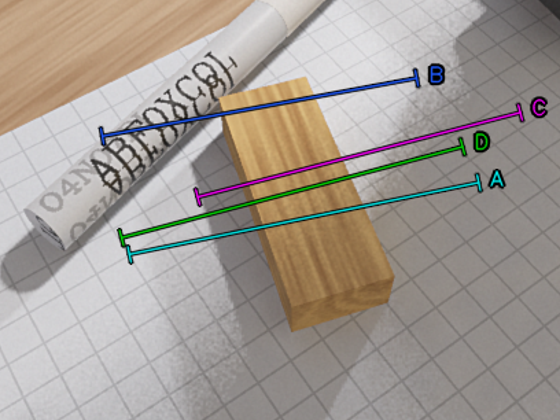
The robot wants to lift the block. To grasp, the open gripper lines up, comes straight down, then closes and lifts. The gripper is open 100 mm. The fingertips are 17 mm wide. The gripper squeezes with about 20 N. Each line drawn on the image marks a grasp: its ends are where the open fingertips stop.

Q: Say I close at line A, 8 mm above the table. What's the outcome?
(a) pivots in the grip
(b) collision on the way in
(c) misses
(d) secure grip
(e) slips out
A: d
